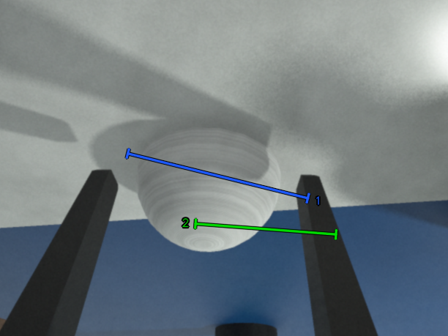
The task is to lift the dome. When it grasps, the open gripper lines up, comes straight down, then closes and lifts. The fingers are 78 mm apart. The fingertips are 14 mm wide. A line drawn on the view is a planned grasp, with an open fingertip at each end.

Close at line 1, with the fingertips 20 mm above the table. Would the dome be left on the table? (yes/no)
yes
